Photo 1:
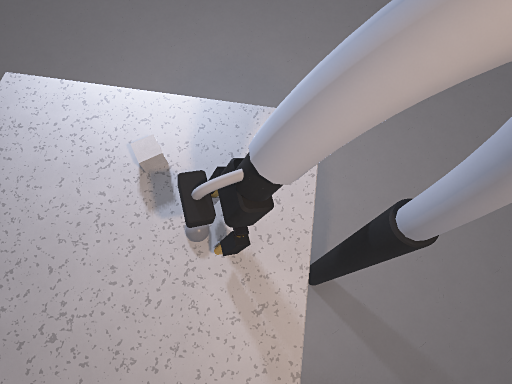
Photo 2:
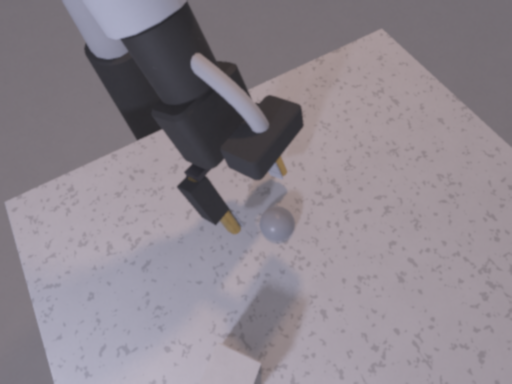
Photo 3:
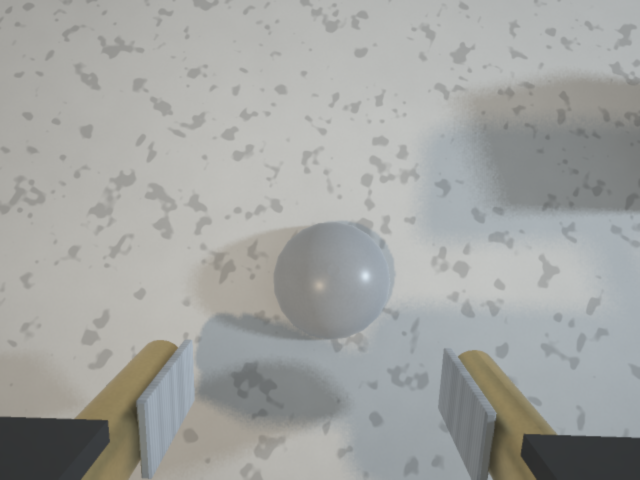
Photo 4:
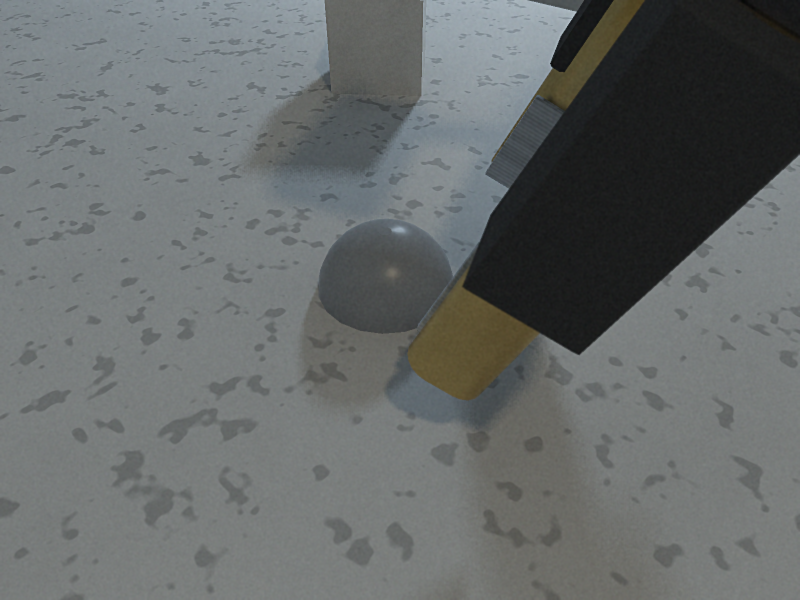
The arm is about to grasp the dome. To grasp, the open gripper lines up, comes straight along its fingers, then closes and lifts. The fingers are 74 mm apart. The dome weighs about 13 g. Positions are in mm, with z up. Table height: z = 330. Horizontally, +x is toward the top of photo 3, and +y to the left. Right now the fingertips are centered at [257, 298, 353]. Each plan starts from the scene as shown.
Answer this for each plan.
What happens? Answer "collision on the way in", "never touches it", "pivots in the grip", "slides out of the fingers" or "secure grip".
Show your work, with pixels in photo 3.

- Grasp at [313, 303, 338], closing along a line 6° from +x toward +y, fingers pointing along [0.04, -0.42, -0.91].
Open fingertips: [294, 121] and [312, 311]
Their height above the table: 8 mm
Way in: a finger hits the dome at [316, 310].
Answer: collision on the way in

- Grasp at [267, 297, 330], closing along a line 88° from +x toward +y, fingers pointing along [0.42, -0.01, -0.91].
Open fingertips: [216, 334] and [420, 340]
Their height above the table: 0 mm
Way in: a finger hits the table at [213, 362].
Answer: collision on the way in
